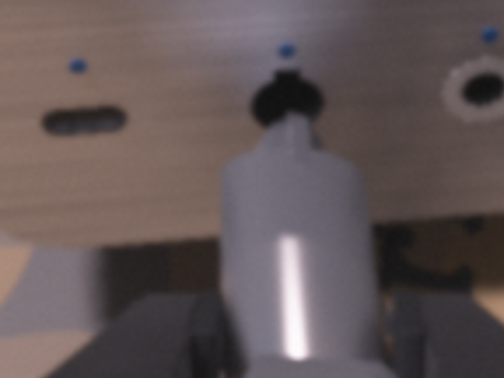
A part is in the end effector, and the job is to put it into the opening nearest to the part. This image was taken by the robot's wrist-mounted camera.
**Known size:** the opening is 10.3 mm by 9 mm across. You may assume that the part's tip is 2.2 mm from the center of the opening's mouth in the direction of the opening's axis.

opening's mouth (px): (287, 105)
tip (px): (289, 139)
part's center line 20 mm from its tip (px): (299, 270)
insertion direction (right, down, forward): [-0.11, -0.57, 0.81]
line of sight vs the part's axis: 44°
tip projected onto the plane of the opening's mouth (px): (287, 126)
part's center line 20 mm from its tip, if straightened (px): (308, 269)
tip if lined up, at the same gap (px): (289, 117)
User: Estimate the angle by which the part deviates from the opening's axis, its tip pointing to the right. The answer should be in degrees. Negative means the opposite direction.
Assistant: 3
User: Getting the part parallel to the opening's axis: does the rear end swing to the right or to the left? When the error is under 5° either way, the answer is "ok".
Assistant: ok
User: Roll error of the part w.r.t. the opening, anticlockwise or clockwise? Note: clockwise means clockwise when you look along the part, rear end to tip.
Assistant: clockwise
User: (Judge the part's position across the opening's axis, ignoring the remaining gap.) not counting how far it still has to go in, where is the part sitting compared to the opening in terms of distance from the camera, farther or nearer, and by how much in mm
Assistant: farther, 3.5 mm
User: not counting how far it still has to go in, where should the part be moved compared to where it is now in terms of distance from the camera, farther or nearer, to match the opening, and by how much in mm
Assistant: nearer, 3.5 mm
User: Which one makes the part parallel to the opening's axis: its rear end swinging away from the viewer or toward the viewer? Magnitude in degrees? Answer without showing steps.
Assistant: 0°
